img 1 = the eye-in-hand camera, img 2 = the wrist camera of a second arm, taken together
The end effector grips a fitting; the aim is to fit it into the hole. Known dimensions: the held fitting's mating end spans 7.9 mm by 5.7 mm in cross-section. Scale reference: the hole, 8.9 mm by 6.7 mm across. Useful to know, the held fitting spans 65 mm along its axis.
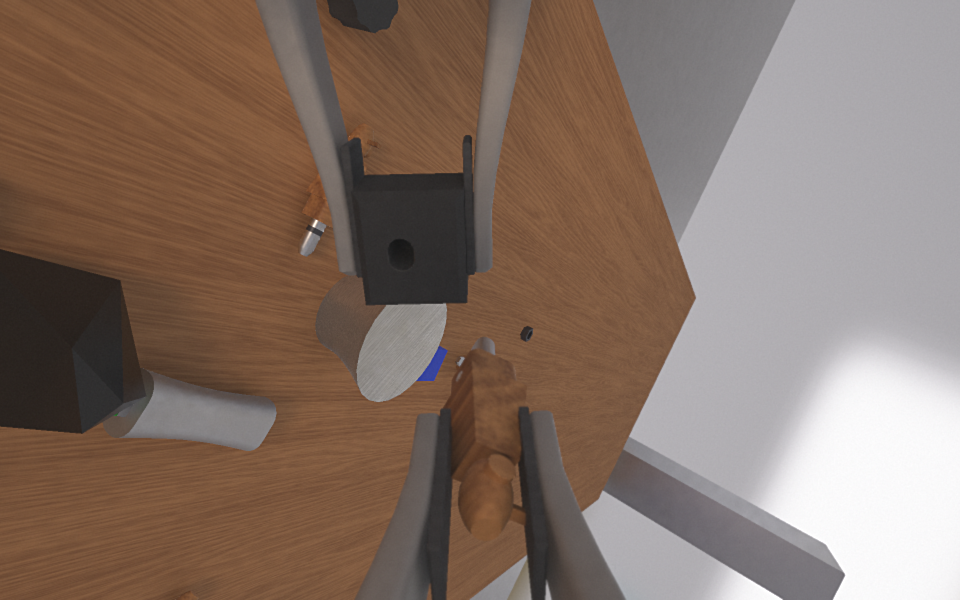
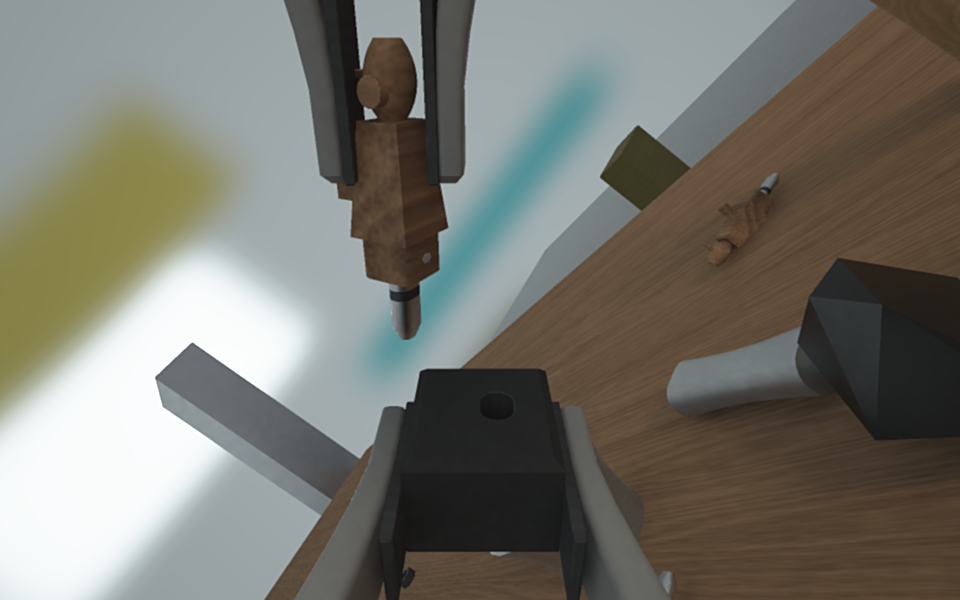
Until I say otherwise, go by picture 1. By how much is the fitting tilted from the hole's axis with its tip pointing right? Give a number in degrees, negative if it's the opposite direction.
0.0

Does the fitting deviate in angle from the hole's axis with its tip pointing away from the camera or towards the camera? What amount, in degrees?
0.0°

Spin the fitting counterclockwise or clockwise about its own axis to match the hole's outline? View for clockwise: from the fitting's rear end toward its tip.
Counterclockwise

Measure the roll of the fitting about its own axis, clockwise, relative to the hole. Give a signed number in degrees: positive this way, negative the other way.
29.5

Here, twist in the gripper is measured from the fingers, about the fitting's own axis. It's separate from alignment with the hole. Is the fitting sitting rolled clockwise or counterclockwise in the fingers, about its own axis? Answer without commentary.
Clockwise

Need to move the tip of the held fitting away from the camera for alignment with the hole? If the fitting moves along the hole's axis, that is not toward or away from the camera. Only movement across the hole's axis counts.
No

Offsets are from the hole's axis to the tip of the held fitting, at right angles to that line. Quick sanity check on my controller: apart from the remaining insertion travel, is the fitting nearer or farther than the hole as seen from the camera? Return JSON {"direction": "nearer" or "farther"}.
{"direction": "farther"}

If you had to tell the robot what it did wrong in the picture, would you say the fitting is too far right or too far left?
I'd say it's too far right.
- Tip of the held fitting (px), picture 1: (482, 343)
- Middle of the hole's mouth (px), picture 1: (400, 255)
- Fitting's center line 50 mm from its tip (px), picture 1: (485, 470)
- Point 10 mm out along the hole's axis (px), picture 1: (395, 269)
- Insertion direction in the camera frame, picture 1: [-0.01, -0.44, 0.90]
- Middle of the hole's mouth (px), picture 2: (496, 405)
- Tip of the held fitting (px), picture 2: (407, 335)
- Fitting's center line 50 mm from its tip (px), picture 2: (392, 118)
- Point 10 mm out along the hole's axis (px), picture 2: (497, 361)
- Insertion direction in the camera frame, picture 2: [0.00, 0.90, 0.43]
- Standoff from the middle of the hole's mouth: 0.8 mm
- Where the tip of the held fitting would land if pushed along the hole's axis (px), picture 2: (408, 338)
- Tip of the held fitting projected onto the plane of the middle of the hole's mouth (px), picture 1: (482, 341)

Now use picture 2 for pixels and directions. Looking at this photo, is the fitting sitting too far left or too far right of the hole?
It's sitting too far left.

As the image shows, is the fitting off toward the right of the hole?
No
